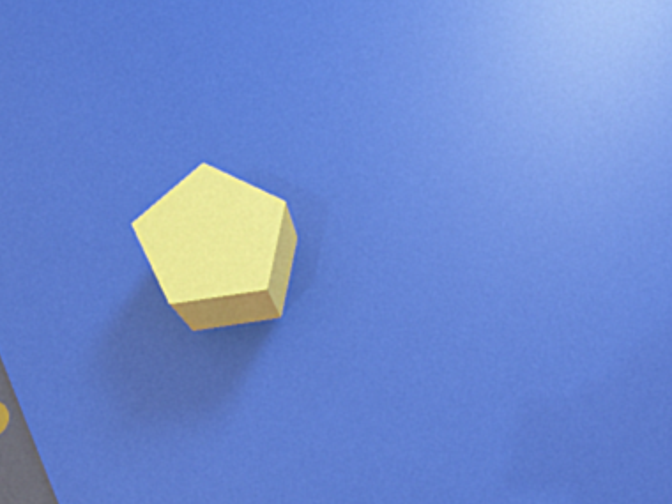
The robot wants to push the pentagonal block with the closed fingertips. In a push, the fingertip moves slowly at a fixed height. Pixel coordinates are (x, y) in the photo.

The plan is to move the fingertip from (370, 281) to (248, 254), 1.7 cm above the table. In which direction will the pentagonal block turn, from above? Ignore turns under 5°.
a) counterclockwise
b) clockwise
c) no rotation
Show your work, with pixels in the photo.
In the photo, it goes mostly left.
The center of mass is at (221, 252). Projected to the push's height, it's at (217, 246).
The push's line passes through the center of mass.
Pushing left, through the center of mass, slides it with almost no turn.
Answer: c
